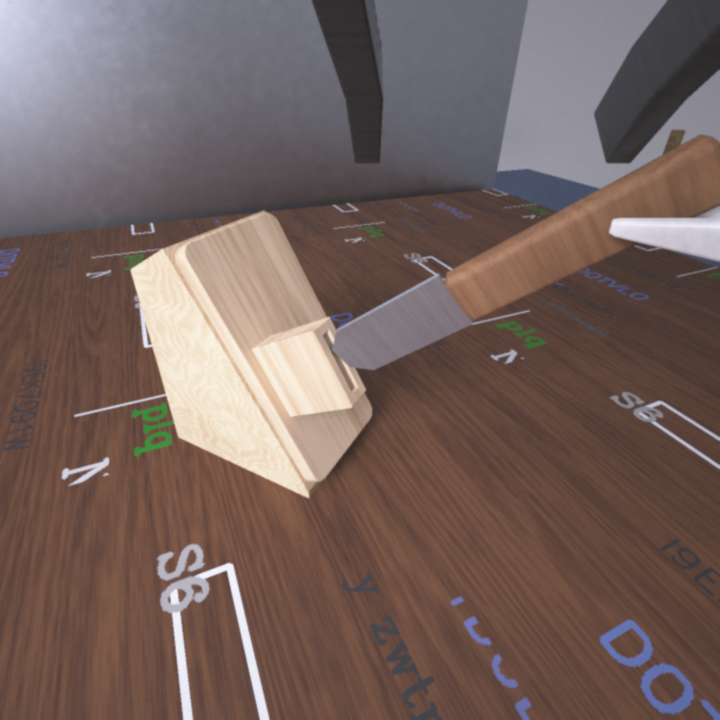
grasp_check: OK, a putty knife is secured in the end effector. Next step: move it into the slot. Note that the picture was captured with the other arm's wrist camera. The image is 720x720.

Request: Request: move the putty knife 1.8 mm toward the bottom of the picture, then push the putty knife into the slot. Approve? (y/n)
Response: No. Tilt the putty knife's tail end 11.6 degrees toward the bottom of the picture and 8.0 degrees to the near side, pivoting on its tip. Twist it 20.6 degrees clockwise, as seen from its tail end. Then make that move, and push it straight in.
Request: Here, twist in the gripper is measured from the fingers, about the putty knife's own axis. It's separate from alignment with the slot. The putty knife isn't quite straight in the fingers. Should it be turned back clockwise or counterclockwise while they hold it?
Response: It should be turned back clockwise, 8.4 degrees.
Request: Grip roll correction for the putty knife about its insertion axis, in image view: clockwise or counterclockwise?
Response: clockwise
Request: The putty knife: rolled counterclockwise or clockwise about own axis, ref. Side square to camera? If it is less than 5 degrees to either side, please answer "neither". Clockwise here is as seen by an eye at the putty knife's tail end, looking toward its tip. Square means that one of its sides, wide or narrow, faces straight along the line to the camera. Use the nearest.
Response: Counterclockwise
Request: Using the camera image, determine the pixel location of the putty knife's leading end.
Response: (340, 357)
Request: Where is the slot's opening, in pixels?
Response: (341, 362)
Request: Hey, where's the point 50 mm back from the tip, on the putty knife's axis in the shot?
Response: (447, 303)
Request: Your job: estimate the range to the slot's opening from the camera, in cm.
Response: 18.4 cm
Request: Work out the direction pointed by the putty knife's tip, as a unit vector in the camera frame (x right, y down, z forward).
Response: [-0.79, 0.39, 0.48]
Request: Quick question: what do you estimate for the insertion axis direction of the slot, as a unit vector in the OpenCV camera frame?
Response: [-0.78, 0.18, 0.60]
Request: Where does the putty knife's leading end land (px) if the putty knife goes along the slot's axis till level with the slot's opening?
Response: (339, 358)
